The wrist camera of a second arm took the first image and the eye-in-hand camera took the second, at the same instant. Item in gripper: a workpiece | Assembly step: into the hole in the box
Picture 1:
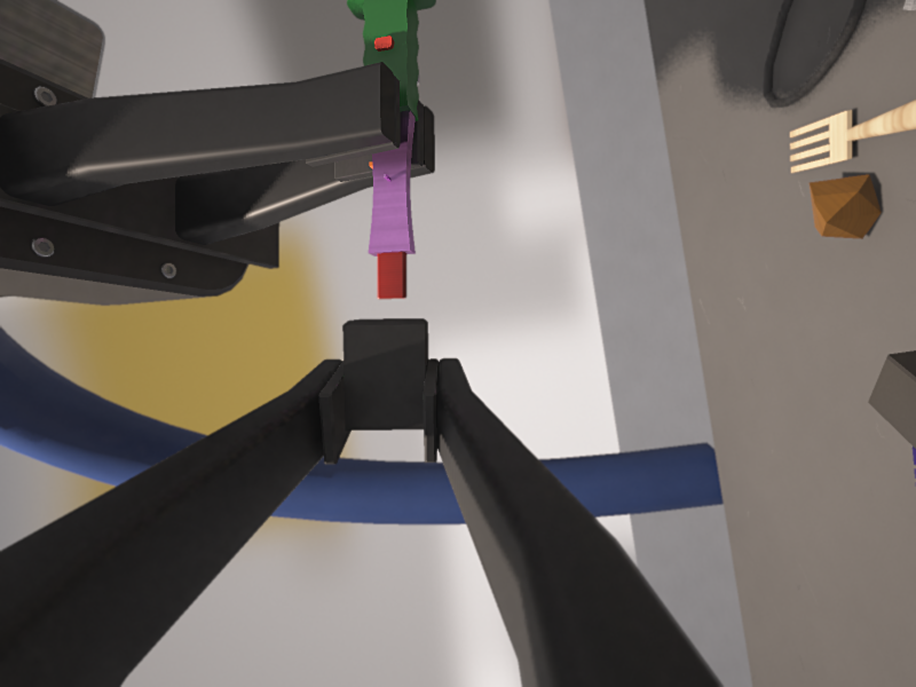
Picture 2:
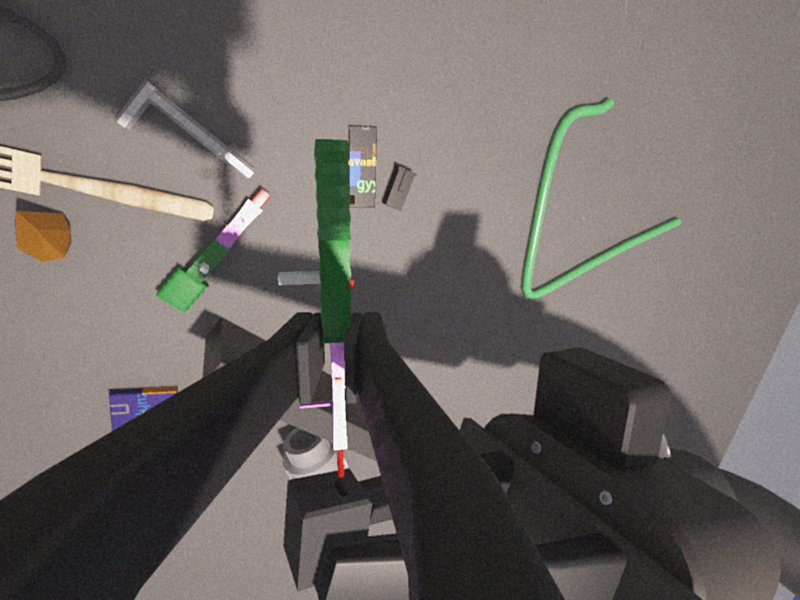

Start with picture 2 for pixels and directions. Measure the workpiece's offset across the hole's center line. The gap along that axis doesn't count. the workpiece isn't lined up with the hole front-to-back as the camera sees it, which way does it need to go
forward, toward the camera
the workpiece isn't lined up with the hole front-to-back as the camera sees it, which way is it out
back, away from the camera
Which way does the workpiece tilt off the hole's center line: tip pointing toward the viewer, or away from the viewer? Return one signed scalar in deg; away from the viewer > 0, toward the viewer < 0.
2
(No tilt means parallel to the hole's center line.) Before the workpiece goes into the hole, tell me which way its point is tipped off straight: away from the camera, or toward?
Away
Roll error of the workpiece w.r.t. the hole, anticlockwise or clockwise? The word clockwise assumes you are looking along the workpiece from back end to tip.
clockwise
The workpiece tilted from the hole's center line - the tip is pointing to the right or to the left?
right
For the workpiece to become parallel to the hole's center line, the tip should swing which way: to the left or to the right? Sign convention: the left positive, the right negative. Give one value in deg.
6
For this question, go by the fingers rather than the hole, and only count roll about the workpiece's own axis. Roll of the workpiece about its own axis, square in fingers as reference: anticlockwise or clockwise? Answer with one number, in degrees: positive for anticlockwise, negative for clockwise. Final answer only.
10
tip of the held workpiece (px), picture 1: (392, 298)
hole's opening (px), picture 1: (383, 319)
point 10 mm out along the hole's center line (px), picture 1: (382, 272)
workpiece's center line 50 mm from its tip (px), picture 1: (391, 65)
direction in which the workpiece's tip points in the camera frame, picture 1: [0.01, 1.00, -0.03]
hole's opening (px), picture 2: (340, 488)
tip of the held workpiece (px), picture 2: (340, 469)
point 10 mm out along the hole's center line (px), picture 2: (343, 455)
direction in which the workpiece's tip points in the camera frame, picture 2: [-0.01, 0.96, 0.27]
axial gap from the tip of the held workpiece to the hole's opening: 0.44 cm
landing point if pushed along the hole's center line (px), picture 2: (339, 483)
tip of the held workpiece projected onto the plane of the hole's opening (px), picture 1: (392, 319)
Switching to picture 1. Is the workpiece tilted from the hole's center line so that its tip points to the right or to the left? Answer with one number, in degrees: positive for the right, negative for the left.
-1
